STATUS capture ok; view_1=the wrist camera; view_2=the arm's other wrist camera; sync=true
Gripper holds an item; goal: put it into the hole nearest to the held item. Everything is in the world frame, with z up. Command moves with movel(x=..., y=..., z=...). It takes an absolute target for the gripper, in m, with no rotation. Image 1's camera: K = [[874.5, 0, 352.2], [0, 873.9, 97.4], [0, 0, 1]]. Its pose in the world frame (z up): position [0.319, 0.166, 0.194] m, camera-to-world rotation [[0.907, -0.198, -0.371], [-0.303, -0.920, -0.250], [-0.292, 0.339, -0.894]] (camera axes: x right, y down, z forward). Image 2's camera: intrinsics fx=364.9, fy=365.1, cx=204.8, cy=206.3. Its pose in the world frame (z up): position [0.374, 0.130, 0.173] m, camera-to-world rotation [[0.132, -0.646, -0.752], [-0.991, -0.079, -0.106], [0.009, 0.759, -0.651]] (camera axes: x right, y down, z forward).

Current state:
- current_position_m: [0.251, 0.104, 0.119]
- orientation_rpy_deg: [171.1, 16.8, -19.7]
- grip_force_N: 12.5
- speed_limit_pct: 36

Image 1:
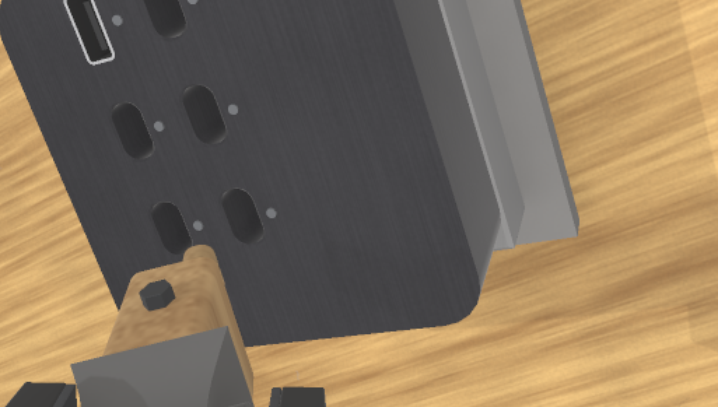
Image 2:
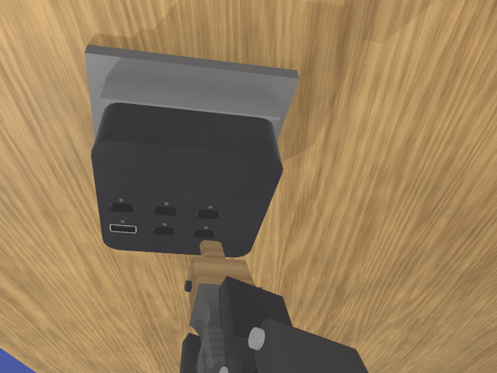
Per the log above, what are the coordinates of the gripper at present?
[0.251, 0.104, 0.119]
